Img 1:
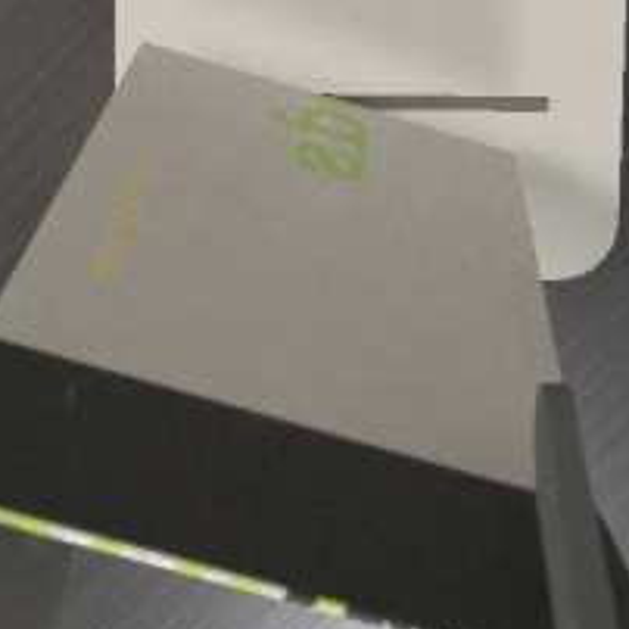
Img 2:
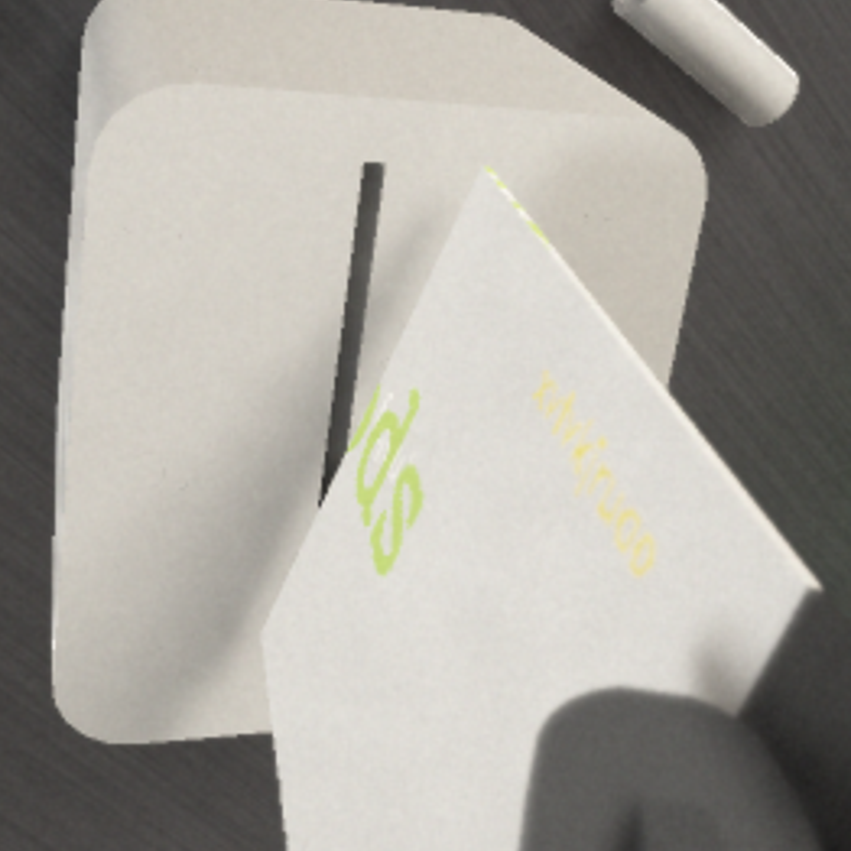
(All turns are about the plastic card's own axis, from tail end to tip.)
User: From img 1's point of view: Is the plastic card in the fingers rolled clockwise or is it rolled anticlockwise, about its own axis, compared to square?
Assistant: clockwise
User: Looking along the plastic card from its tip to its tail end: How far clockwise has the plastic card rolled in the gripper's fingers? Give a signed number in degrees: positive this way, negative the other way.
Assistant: -17
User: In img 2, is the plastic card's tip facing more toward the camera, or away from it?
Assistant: away
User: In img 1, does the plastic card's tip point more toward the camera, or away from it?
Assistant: away
